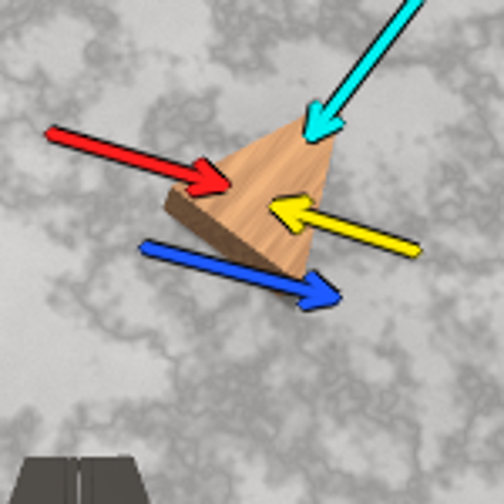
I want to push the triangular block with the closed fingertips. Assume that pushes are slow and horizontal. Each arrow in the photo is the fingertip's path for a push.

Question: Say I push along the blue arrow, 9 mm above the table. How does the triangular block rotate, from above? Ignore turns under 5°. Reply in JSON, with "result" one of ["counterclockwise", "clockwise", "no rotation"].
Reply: {"result": "counterclockwise"}
